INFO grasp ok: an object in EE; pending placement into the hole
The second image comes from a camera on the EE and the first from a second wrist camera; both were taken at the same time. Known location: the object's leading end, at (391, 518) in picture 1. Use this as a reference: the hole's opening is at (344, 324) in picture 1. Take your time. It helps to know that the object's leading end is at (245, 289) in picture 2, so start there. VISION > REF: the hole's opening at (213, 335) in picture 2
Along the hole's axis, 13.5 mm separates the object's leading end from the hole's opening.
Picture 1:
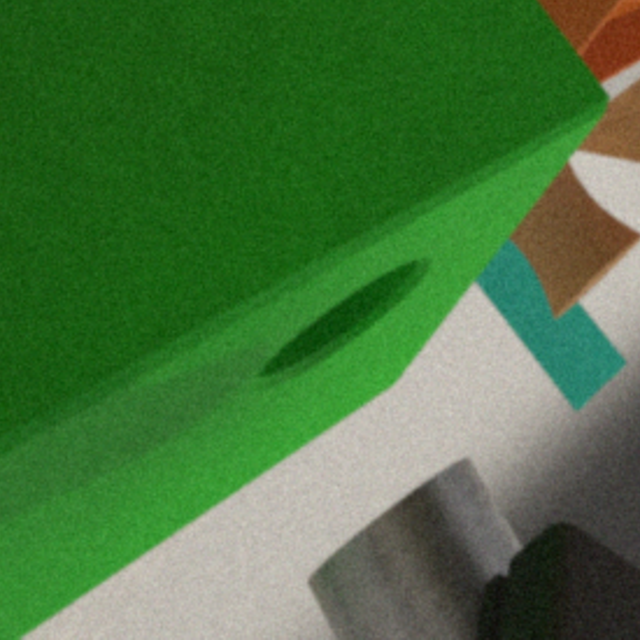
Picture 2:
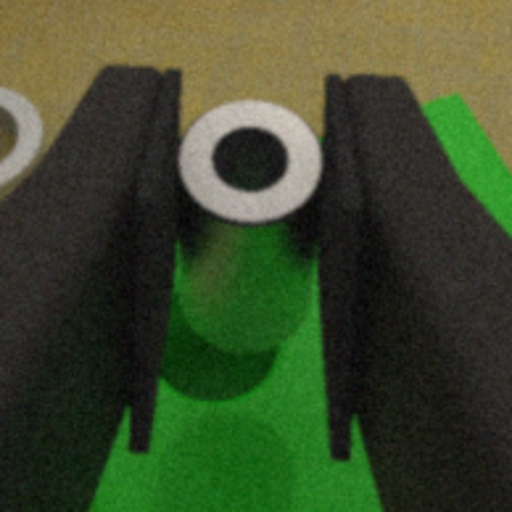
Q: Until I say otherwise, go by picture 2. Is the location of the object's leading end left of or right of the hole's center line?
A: Right

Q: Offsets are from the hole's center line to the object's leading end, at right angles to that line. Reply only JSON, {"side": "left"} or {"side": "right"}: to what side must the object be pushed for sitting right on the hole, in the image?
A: {"side": "left"}

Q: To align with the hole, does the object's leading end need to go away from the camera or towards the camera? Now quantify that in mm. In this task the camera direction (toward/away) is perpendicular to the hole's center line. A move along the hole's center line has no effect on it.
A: 3 mm away

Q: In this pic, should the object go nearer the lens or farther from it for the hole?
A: Farther

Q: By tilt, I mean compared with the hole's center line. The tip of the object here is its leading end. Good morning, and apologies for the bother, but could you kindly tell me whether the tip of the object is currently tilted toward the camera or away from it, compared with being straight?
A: Away

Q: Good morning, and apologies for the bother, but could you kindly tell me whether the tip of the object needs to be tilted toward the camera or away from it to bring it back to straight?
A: Toward

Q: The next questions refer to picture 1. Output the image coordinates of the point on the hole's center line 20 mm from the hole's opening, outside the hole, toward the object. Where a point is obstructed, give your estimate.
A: (487, 558)

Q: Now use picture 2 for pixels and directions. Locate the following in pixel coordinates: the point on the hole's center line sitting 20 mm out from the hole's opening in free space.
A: (214, 230)

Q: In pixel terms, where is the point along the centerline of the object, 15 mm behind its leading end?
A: (248, 208)

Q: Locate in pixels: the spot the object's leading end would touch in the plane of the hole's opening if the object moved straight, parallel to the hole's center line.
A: (243, 358)

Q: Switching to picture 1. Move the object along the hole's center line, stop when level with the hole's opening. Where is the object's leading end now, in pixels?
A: (298, 359)
